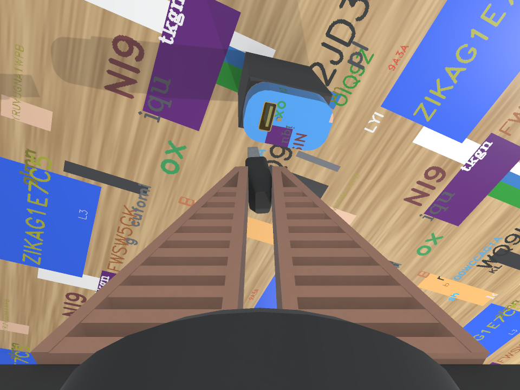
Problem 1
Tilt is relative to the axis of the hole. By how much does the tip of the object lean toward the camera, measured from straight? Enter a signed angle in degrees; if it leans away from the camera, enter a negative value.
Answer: 2°
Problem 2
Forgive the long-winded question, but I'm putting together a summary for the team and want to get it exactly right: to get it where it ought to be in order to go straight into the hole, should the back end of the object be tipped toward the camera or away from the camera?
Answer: Toward
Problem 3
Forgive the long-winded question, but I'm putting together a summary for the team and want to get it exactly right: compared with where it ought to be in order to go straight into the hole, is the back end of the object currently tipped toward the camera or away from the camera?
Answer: Away
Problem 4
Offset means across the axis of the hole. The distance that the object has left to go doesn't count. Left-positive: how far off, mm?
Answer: 9.1 mm
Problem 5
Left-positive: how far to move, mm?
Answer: -9.1 mm
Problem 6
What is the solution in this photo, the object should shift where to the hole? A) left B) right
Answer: B
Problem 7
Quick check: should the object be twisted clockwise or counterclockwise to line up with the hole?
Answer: clockwise
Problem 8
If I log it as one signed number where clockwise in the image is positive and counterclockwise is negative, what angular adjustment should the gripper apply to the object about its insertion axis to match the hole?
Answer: 13°
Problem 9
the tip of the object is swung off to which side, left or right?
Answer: left
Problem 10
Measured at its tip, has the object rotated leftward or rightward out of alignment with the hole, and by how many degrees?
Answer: Leftward, 4°
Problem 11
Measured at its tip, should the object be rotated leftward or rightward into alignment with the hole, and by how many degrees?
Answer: Rightward, 4°
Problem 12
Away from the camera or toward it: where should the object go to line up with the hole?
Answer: Toward it
